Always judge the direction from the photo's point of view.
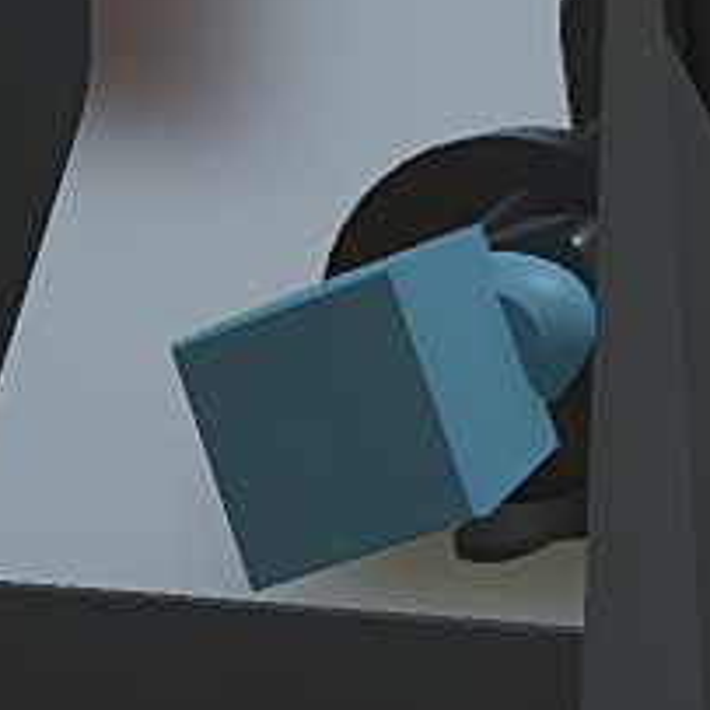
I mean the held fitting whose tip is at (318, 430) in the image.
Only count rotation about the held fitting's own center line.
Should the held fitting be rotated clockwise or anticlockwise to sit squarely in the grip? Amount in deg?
clockwise, 15°
